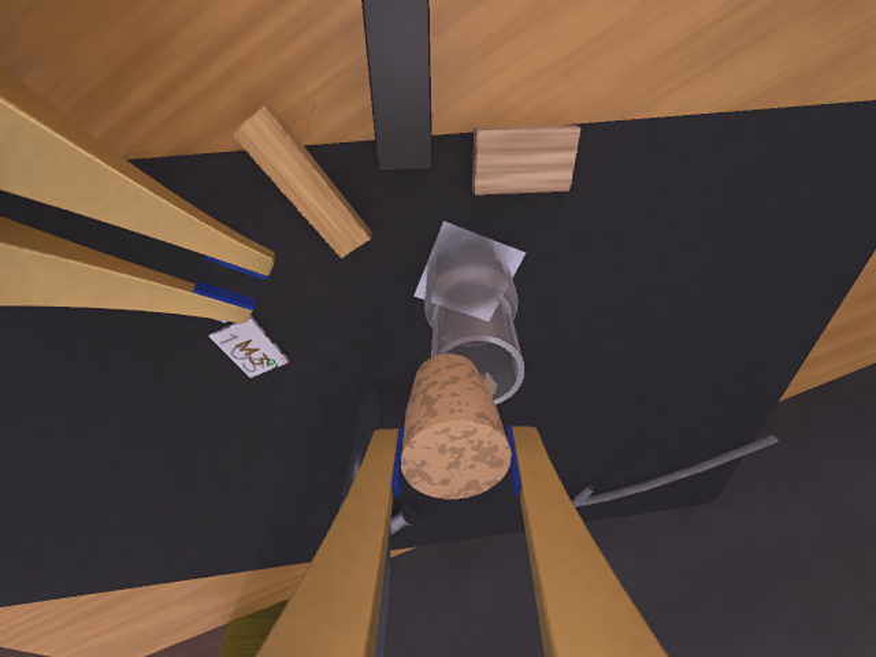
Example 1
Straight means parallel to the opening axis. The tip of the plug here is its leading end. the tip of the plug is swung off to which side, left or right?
left
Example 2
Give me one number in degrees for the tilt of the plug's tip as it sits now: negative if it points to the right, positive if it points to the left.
+4.4°
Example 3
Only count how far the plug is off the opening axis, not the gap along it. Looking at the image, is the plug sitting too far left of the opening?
Yes
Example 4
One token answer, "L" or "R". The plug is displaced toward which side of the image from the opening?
L
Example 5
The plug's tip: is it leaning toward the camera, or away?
away
